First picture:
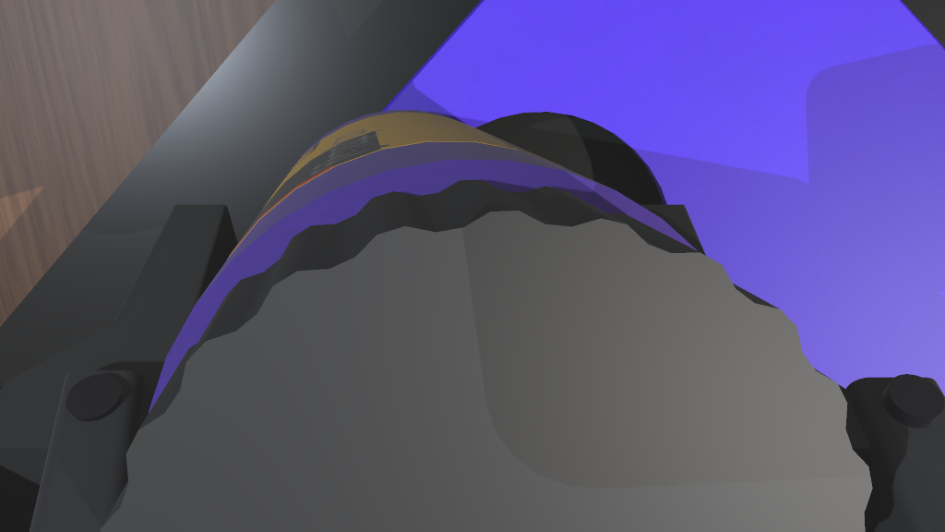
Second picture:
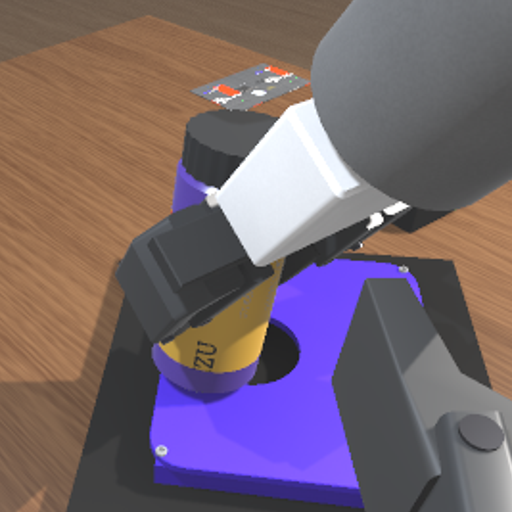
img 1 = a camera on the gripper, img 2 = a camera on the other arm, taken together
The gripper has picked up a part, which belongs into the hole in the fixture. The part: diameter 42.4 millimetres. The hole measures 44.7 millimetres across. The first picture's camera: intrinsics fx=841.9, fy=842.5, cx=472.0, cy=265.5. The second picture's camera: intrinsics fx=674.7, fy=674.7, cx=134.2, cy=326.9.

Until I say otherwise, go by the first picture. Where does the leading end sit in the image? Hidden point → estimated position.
(404, 241)
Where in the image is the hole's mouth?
(538, 248)
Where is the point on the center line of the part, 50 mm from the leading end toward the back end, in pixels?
(430, 332)
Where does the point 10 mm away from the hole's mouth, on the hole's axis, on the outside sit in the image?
(542, 261)
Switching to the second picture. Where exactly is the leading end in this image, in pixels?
(203, 360)
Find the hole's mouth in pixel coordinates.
(246, 346)
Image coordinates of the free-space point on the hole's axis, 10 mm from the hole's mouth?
(248, 328)
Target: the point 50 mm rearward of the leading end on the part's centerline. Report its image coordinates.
(224, 256)
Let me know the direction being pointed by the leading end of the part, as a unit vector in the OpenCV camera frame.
[-0.09, 0.78, 0.62]
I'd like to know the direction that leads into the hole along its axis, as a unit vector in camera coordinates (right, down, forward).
[0.02, 0.74, 0.67]
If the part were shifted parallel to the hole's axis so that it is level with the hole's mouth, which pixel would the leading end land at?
(203, 365)
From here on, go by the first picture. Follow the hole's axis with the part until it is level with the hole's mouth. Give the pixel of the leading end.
(406, 238)
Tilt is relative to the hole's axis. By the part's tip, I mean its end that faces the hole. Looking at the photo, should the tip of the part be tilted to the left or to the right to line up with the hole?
To the right.
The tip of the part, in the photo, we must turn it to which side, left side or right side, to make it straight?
right
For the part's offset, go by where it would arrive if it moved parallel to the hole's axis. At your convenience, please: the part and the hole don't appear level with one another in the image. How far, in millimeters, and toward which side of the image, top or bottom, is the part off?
Toward the top, 1.7 mm
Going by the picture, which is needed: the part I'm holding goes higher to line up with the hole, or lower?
lower
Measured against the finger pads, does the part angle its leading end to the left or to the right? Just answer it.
left
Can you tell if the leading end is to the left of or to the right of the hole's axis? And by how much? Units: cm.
left, 2.18 cm
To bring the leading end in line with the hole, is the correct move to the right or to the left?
right
